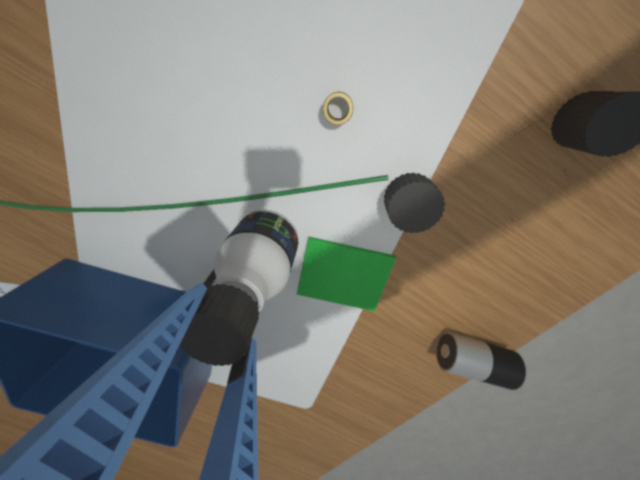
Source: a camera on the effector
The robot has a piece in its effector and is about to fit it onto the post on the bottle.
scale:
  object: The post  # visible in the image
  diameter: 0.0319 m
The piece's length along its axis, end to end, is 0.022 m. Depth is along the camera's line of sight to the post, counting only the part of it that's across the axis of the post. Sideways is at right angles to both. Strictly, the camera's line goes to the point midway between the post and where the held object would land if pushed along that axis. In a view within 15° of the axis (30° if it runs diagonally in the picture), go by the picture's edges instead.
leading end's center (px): (227,309)
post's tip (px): (236,299)
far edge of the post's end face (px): (227,315)
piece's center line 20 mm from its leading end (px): (212,338)
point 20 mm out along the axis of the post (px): (222,324)
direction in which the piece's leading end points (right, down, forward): [0.09, -0.46, 0.88]

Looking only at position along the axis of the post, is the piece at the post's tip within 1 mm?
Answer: no
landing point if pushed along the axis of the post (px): (232,300)

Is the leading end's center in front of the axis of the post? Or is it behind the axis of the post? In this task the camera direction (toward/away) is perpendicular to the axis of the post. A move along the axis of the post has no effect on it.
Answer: behind

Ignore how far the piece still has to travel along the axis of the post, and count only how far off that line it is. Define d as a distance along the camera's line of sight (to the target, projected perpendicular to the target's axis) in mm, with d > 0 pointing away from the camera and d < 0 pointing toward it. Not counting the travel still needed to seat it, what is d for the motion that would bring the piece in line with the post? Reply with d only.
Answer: -2.3

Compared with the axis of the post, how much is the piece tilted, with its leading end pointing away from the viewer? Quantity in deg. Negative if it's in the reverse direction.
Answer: 0

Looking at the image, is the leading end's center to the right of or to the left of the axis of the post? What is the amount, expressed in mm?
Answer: left, 1.3 mm

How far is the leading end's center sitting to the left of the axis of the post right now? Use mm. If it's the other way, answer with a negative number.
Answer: 1.3
